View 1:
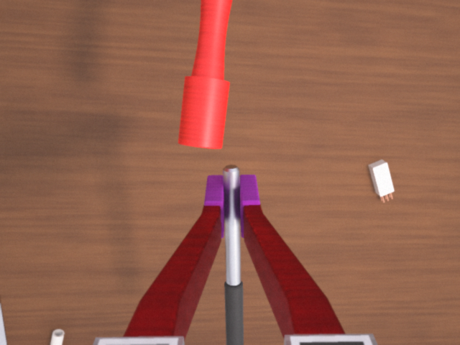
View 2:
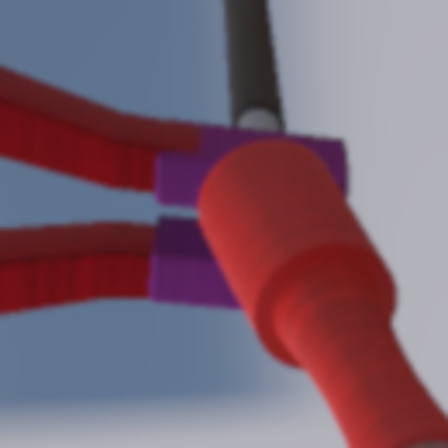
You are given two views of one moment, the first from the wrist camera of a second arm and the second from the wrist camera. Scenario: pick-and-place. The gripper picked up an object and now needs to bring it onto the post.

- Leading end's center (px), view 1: (200, 146)
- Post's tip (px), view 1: (231, 166)
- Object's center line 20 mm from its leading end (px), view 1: (206, 87)
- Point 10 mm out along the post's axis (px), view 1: (230, 140)
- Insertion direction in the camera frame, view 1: [0.02, 0.93, 0.37]
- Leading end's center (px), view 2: (266, 200)
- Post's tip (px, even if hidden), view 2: (271, 263)
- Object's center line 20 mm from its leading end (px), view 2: (319, 295)
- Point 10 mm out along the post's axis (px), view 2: (275, 296)
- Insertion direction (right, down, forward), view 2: [-0.19, -0.50, 0.84]
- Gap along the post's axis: 8.6 mm
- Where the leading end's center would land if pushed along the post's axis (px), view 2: (263, 174)
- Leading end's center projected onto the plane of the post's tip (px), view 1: (201, 169)
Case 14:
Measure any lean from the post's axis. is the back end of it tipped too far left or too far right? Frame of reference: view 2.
right
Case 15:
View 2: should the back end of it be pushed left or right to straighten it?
left
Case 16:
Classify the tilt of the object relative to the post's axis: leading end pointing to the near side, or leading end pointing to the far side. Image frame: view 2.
Near side
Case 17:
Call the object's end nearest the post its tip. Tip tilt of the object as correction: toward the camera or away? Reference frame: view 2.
As correction, the tip should be tilted 11° away from the camera.
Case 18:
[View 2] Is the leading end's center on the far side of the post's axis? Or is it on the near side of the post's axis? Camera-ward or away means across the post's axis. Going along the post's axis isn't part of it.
Near side
